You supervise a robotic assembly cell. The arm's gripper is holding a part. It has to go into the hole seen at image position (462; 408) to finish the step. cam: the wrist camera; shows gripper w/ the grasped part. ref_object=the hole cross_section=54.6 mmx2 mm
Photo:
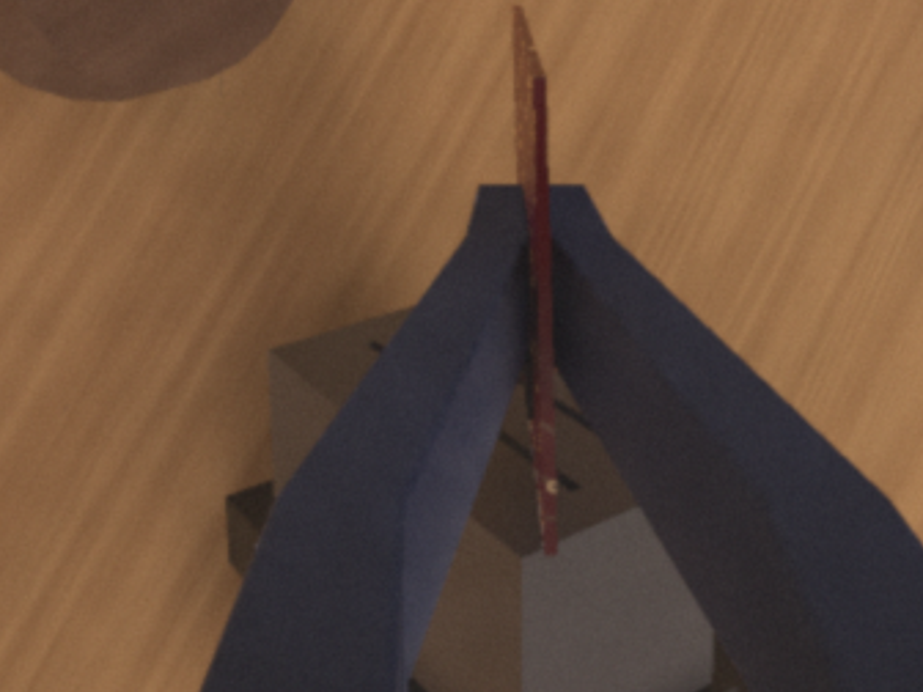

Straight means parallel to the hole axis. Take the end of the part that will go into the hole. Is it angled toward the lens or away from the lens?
Toward the lens
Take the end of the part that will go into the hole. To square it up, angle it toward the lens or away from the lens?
Away from the lens
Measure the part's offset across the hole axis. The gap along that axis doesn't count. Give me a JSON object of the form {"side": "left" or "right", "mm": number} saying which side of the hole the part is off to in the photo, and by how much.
{"side": "right", "mm": 11.0}
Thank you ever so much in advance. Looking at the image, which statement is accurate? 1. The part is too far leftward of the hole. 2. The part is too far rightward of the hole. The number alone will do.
2
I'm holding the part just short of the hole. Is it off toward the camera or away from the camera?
It's off toward the camera.
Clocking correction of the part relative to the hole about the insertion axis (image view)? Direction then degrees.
CCW 35 deg
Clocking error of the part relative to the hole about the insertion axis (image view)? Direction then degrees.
CW 35 deg
